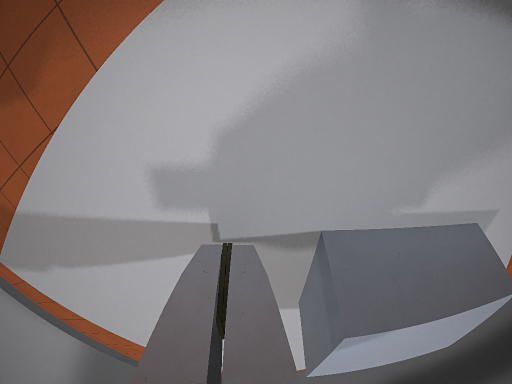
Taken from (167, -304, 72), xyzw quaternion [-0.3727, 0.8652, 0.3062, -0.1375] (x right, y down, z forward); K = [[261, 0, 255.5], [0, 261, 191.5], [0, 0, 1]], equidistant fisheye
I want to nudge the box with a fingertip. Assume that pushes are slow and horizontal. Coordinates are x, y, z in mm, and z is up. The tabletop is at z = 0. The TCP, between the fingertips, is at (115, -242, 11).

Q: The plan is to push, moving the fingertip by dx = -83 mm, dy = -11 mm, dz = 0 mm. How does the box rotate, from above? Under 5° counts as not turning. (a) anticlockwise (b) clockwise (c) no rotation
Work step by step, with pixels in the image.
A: The push goes from (229, 254) to (351, 306).
In the image, it goes mostly right.
The center of mass is at (403, 304). Projected to the push's height, it's at (396, 283).
The push's line passes below the center of mass.
Pushing right, below the center of mass, turns it counterclockwise.
Answer: a

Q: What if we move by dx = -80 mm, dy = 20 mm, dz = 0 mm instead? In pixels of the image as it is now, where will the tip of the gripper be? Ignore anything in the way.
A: (304, 322)

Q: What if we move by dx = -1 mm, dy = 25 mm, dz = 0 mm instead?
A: (193, 277)
